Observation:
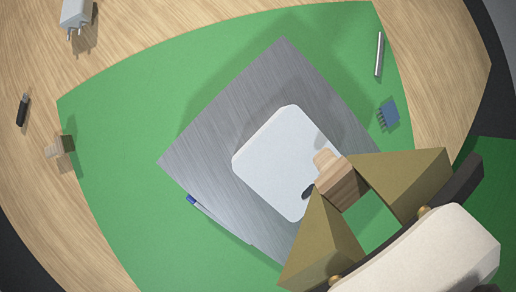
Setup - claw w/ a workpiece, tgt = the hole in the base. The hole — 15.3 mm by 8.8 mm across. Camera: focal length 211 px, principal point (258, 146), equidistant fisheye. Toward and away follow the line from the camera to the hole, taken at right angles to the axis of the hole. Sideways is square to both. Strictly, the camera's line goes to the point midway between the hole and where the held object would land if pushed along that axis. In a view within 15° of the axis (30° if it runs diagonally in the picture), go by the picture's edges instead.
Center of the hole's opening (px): (310, 192)
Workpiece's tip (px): (321, 156)
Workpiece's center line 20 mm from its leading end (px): (331, 169)
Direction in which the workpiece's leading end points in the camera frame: [-0.03, -0.36, 0.93]
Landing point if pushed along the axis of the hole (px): (316, 154)
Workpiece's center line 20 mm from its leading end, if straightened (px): (336, 161)
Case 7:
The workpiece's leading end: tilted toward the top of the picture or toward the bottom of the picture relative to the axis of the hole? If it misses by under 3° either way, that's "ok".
Up
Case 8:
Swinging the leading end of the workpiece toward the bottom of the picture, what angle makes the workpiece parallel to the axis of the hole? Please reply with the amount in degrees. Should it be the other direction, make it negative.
16
